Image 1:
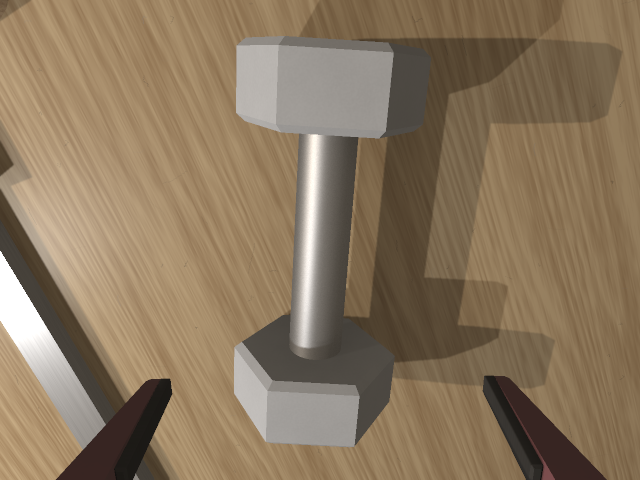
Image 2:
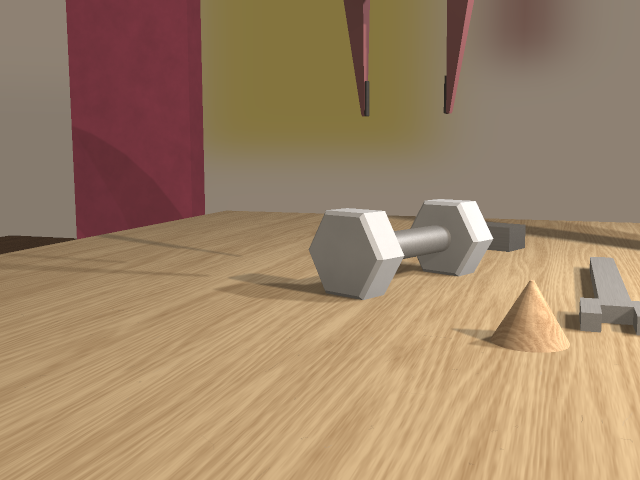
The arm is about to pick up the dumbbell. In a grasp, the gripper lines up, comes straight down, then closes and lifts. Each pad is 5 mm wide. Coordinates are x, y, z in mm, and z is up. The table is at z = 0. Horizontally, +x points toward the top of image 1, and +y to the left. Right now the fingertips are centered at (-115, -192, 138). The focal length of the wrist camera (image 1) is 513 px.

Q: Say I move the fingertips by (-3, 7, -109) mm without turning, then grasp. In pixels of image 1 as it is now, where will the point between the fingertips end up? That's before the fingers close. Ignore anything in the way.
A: (309, 244)

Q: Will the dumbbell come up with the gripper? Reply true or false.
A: true
